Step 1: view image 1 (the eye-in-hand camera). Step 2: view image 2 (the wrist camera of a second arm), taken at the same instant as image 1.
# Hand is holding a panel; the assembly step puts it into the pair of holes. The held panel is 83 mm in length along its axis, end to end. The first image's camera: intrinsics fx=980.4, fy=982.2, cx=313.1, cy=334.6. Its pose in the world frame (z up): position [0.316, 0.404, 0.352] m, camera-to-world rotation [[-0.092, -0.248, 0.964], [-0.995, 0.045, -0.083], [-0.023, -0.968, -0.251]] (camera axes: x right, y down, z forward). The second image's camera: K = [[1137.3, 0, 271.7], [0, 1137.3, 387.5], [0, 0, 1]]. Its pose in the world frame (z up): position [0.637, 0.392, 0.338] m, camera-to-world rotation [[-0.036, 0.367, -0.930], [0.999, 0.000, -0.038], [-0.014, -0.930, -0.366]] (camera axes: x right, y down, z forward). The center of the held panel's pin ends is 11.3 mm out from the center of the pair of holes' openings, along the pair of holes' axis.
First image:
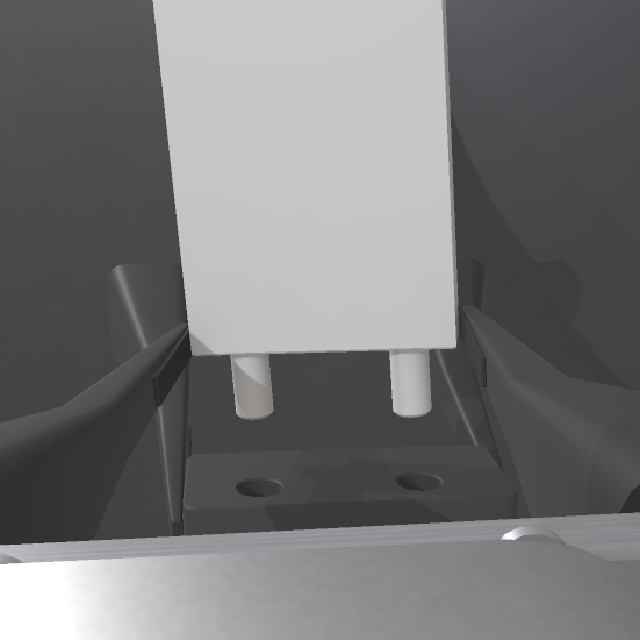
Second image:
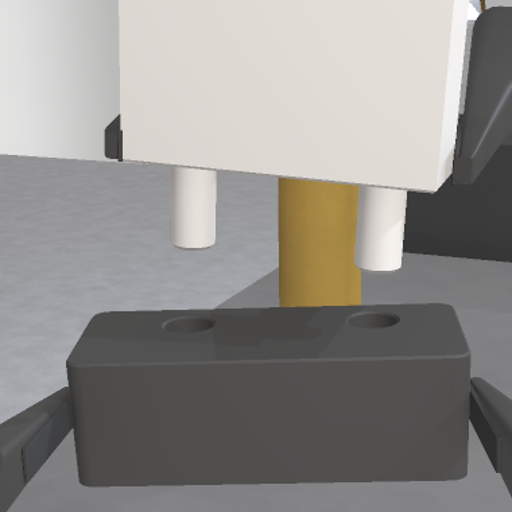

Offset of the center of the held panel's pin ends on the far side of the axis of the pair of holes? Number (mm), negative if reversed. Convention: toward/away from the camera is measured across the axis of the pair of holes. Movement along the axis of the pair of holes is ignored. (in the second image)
-4.6
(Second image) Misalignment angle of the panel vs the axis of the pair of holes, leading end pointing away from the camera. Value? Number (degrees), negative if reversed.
1
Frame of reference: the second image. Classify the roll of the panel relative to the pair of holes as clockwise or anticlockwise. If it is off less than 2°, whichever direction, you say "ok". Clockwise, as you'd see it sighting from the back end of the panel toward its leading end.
clockwise
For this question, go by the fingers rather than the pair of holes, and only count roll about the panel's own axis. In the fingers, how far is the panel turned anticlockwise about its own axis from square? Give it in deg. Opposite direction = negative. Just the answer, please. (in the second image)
-8
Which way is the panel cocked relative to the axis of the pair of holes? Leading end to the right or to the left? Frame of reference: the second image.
left
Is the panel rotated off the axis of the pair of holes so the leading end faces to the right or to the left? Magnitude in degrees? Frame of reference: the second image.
4° left
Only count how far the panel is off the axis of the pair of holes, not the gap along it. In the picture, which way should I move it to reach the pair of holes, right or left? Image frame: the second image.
left
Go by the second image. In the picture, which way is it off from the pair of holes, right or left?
right
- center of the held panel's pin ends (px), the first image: (332, 413)
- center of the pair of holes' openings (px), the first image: (340, 484)
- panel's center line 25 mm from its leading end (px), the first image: (322, 272)
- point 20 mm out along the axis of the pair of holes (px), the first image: (341, 373)
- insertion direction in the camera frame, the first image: [0.00, 0.97, 0.25]
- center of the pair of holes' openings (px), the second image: (280, 321)
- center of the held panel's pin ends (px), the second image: (282, 256)
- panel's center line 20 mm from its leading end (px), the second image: (288, 116)
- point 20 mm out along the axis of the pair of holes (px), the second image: (275, 190)
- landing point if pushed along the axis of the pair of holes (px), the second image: (285, 331)
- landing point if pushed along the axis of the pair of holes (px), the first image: (332, 474)
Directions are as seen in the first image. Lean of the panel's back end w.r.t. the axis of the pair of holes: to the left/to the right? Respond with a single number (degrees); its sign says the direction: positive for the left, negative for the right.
4
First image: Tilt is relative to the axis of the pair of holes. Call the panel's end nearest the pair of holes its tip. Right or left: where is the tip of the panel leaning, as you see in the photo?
right
